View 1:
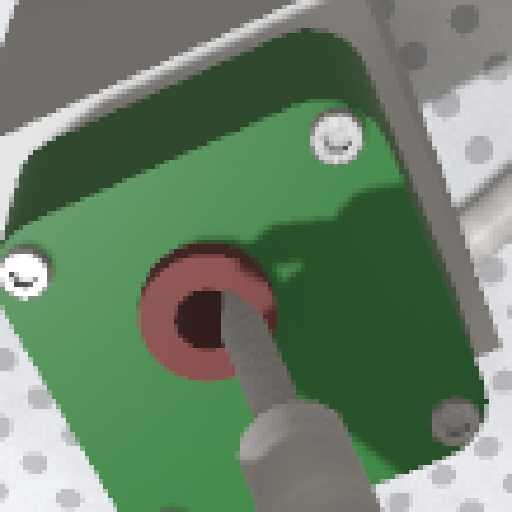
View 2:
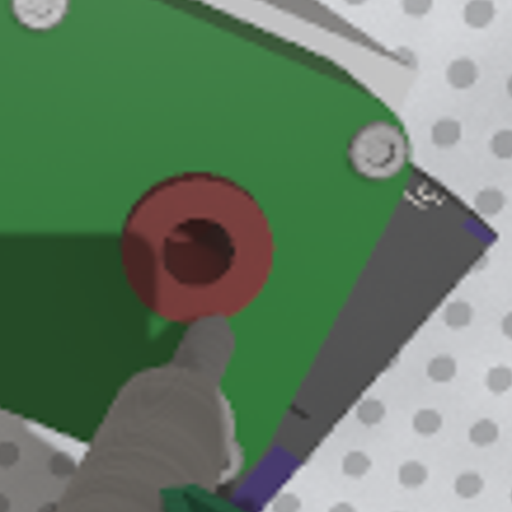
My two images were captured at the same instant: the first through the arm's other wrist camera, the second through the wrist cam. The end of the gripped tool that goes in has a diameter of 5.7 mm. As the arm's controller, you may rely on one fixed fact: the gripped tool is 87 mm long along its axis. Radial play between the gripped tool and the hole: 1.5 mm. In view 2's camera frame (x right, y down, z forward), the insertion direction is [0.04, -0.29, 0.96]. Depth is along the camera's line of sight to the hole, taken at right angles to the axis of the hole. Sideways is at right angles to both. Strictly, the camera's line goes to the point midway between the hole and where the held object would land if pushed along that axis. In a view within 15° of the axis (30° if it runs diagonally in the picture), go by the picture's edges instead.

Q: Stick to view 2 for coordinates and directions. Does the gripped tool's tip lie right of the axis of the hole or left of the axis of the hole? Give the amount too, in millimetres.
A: 0.0 mm
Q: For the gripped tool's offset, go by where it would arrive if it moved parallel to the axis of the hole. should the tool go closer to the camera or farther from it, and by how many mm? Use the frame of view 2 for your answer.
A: closer to the camera, 6.9 mm
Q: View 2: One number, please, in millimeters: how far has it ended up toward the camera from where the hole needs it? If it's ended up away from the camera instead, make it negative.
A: -6.9 mm
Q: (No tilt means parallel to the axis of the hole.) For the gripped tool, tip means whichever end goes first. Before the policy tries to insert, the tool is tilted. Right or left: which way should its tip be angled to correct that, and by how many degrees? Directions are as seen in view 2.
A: Left, 14 degrees
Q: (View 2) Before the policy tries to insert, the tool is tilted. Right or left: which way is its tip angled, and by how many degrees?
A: Right, 14 degrees
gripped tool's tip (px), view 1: (227, 291)
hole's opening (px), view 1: (207, 319)
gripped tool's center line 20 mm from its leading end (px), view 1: (265, 381)
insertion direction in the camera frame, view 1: [0.00, -0.56, 0.83]
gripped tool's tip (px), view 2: (220, 316)
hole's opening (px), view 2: (197, 252)
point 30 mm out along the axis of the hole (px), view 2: (224, 329)
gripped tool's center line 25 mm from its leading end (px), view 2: (185, 394)
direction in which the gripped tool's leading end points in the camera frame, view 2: [0.29, -0.31, 0.91]
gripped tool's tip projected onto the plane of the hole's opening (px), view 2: (216, 303)
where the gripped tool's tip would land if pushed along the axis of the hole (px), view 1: (227, 274)
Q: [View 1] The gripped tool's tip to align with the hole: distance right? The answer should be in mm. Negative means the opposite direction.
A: -2.6
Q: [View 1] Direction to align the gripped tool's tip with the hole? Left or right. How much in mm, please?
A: 2.6 mm left
